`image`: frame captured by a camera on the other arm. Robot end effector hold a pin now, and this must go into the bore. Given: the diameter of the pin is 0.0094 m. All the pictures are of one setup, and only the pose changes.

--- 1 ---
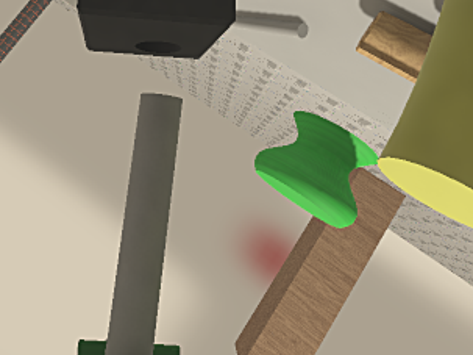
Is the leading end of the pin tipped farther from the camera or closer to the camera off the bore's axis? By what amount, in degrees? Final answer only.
closer, 1°
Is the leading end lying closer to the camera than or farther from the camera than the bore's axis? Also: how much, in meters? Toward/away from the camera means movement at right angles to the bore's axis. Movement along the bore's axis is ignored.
farther, 0.0001 m
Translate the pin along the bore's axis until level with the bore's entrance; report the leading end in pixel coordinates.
x=164, y=47

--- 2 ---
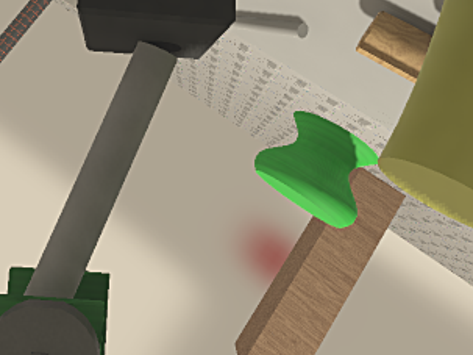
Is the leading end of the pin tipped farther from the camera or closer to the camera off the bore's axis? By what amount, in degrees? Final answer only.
closer, 5°
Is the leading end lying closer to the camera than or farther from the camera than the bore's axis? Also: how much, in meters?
closer, 0.0042 m
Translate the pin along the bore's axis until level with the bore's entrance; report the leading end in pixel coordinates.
x=158, y=42

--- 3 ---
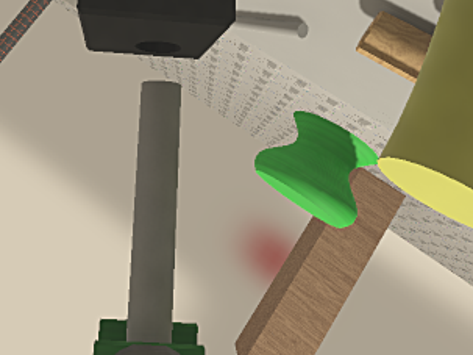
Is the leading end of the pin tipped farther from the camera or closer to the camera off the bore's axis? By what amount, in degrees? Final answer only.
farther, 1°
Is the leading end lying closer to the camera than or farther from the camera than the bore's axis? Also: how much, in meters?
farther, 0.0043 m
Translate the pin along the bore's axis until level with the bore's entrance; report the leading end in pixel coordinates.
x=163, y=52

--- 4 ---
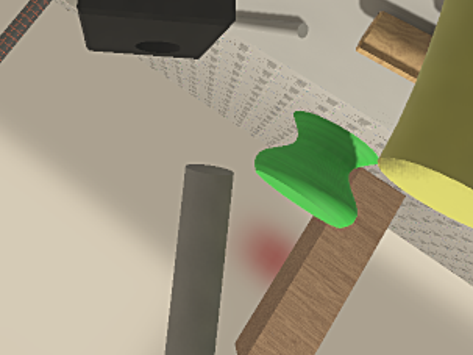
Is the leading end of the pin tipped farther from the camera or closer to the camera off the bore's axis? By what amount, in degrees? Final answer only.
closer, 9°
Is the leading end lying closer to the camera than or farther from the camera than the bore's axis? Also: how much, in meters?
closer, 0.0080 m
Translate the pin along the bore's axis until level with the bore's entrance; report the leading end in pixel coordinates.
x=213, y=40

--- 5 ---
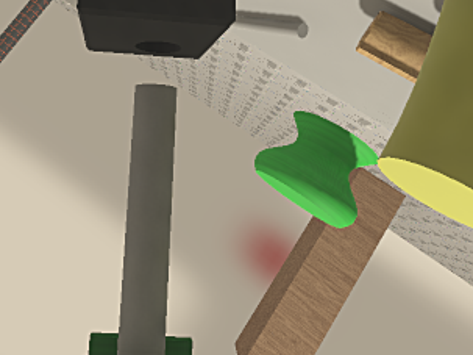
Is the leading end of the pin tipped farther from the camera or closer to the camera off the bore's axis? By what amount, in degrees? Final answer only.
0°
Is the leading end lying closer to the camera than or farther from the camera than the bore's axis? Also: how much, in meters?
0.0000 m
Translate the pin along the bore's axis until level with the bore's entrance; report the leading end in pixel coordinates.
x=158, y=47

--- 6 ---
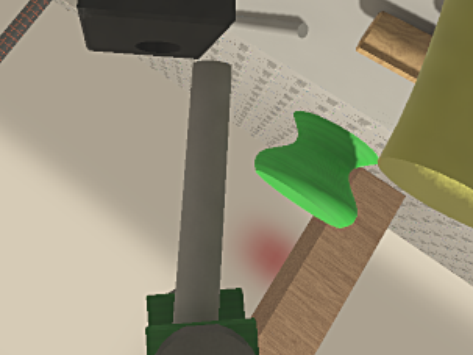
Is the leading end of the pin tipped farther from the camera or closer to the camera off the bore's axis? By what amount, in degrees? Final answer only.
farther, 2°
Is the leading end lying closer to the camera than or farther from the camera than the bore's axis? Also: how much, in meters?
farther, 0.0069 m
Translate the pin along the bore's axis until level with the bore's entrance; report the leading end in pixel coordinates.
x=212, y=56

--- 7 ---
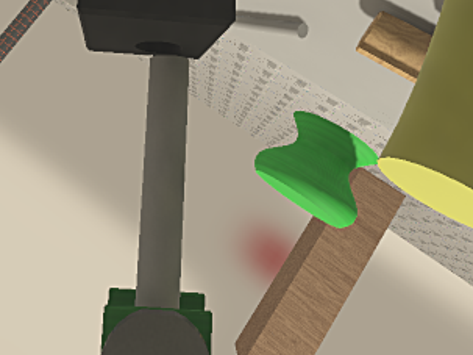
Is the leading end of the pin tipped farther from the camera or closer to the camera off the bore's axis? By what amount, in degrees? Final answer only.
0°
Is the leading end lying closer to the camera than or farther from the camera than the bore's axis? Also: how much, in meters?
farther, 0.0046 m
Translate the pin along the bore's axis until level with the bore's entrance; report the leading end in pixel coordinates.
x=170, y=52

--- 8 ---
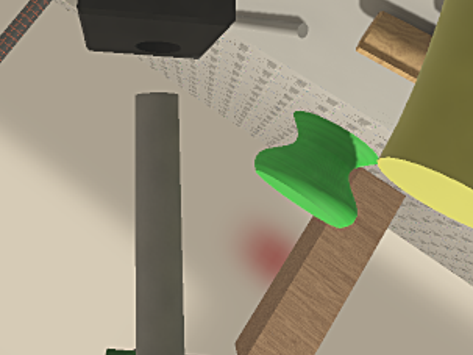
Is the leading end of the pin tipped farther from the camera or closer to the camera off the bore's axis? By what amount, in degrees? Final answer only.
0°
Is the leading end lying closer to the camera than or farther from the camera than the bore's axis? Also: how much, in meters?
closer, 0.0028 m
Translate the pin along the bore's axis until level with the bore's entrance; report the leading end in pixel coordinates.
x=159, y=44
